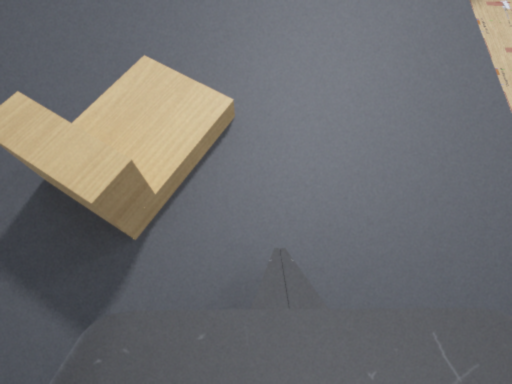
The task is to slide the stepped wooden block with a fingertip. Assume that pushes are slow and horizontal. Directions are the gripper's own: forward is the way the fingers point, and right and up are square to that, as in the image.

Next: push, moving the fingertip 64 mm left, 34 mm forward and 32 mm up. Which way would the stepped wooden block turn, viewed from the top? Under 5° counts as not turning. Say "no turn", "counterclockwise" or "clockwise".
no turn
